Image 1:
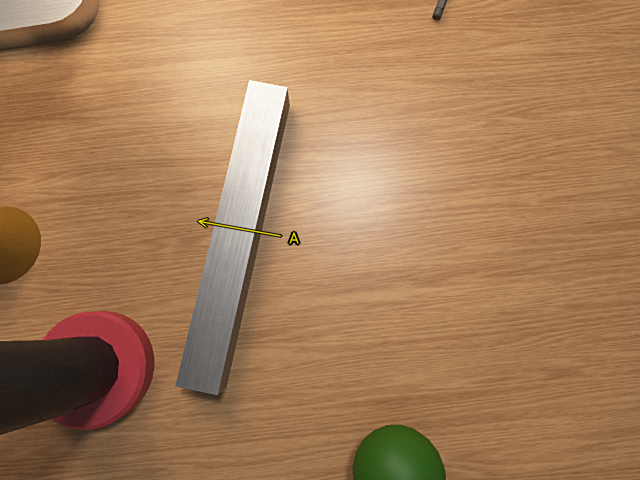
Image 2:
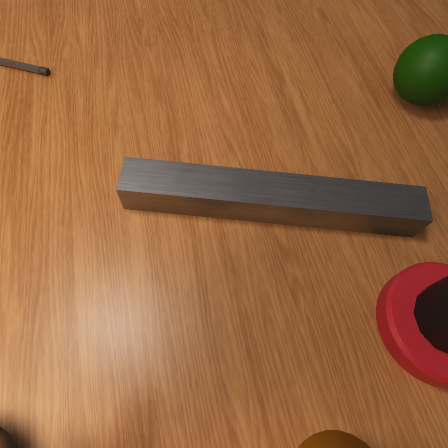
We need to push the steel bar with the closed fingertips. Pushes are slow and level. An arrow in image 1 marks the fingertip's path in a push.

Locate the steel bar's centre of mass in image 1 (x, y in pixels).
(238, 231)
